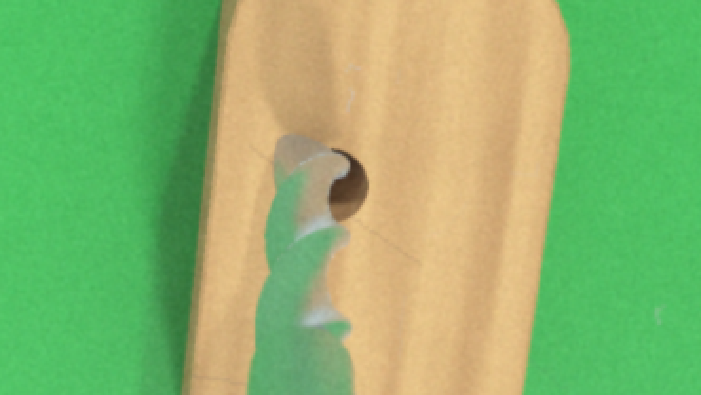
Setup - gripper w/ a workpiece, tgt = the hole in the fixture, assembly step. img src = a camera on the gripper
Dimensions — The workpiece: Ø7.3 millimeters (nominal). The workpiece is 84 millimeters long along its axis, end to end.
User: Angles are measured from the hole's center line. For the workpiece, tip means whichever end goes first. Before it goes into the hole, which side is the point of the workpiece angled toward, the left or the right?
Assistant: It's angled toward the right.
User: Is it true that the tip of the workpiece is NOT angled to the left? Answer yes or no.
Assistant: yes
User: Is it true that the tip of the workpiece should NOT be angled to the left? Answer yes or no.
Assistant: no
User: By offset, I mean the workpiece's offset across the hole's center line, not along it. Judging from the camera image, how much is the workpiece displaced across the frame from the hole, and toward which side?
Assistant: 1.0 mm toward the left
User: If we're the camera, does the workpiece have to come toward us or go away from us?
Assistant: away from us
